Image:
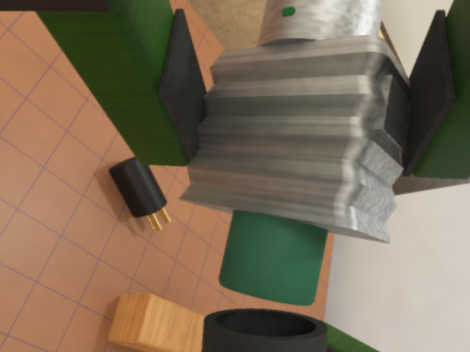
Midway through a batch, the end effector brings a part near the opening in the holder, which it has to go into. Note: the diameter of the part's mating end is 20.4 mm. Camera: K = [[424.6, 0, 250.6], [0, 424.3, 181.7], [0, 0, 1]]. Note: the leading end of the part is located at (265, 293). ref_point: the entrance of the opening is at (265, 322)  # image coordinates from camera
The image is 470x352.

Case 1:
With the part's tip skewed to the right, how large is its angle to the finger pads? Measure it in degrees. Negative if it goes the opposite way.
-8
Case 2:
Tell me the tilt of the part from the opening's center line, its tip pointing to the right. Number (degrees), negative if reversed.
-9
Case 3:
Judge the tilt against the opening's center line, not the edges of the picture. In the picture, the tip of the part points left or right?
left
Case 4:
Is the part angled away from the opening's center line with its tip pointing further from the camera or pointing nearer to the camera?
Nearer
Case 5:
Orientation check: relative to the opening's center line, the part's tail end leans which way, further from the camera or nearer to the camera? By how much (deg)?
Further, 3°
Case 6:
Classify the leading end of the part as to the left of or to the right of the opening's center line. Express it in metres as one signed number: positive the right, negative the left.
0.000
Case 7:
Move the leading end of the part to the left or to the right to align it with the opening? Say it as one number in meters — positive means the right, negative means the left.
0.000
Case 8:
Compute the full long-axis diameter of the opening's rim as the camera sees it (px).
102 px
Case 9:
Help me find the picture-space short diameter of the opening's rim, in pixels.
25 px
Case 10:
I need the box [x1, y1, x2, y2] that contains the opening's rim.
[214, 310, 316, 336]
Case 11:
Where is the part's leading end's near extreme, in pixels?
(265, 299)
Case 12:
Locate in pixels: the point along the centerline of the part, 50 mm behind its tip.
(311, 67)
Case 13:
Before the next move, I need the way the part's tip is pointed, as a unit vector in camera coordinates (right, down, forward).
[-0.21, 0.97, -0.13]
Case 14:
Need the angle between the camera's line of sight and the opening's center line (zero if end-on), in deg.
76°
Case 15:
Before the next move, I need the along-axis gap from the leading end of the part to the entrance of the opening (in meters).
0.006 m
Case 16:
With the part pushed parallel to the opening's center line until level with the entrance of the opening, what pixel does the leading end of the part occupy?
(263, 321)
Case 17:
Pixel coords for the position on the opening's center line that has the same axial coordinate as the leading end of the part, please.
(266, 293)
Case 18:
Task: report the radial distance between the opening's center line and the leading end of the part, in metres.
0.000 m
